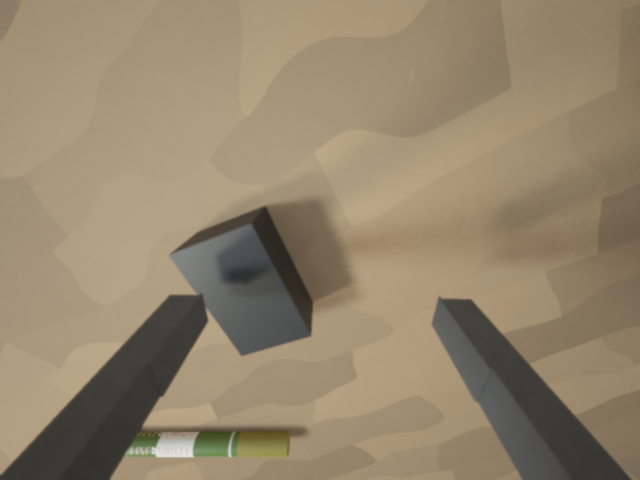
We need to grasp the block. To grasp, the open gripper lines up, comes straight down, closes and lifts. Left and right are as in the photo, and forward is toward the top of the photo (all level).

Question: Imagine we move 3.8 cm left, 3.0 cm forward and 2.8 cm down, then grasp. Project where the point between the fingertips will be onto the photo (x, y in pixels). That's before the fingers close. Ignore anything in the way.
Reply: [239, 216]

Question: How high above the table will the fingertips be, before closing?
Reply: 1.3 cm

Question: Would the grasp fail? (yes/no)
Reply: yes
